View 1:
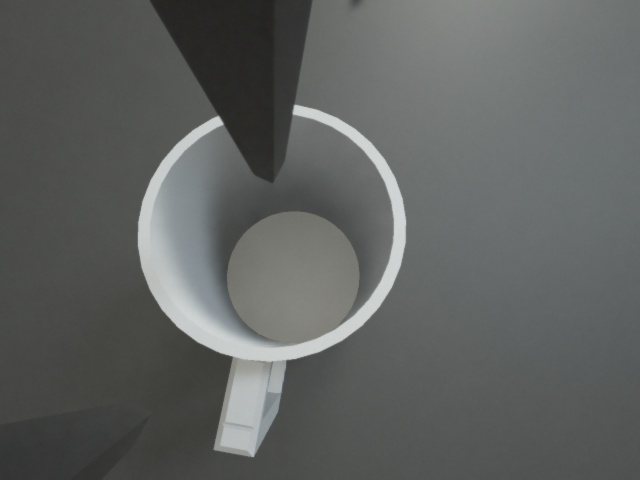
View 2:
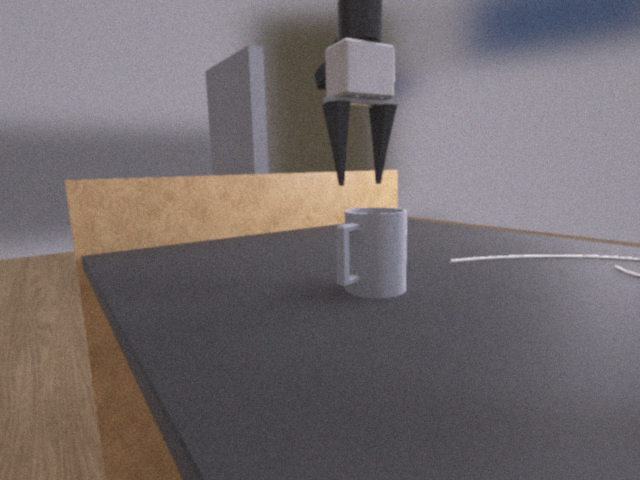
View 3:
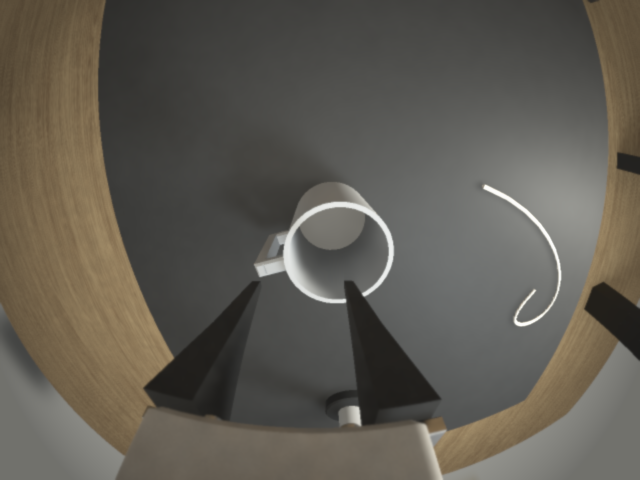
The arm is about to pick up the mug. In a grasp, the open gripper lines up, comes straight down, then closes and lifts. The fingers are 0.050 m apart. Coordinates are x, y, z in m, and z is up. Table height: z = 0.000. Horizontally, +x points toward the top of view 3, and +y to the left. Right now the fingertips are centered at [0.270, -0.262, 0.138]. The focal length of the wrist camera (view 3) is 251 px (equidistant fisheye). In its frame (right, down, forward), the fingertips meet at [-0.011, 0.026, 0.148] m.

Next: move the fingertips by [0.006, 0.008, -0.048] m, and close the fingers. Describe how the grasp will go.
It's held firmly, and lifts cleanly.

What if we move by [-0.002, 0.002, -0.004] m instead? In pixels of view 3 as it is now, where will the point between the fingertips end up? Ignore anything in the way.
[299, 283]

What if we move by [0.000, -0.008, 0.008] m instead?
[315, 291]
